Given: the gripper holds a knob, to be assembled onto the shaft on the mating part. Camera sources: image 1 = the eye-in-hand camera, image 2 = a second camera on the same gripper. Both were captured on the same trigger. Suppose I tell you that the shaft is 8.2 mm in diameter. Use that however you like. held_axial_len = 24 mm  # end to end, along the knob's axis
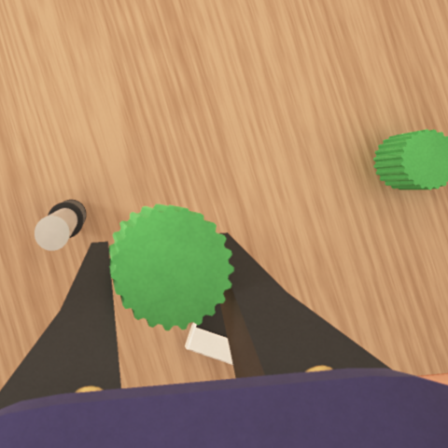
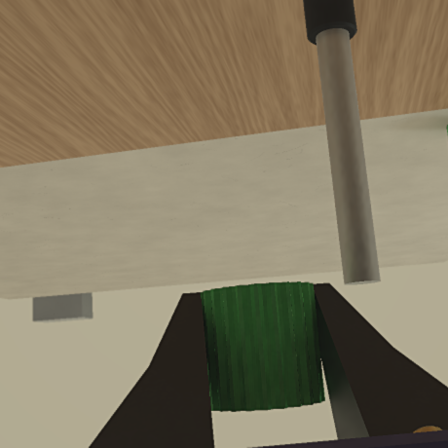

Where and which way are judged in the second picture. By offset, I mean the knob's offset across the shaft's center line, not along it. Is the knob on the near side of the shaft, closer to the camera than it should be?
Yes
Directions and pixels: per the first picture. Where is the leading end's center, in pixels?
[159, 255]
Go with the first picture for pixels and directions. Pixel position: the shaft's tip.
[51, 233]
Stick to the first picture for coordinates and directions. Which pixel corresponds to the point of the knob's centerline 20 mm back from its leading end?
[170, 265]
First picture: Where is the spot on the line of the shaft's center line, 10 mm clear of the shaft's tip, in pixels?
[48, 236]
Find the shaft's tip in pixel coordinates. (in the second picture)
[362, 282]
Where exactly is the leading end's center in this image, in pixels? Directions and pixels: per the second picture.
[256, 288]
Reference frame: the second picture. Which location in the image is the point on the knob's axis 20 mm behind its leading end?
[264, 384]
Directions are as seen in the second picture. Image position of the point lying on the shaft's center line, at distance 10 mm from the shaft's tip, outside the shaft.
[367, 327]
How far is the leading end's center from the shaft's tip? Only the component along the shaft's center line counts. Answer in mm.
0.1 mm
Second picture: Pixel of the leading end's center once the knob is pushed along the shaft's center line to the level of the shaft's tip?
[256, 287]
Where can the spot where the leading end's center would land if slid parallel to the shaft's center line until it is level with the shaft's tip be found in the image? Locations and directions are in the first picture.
[159, 255]
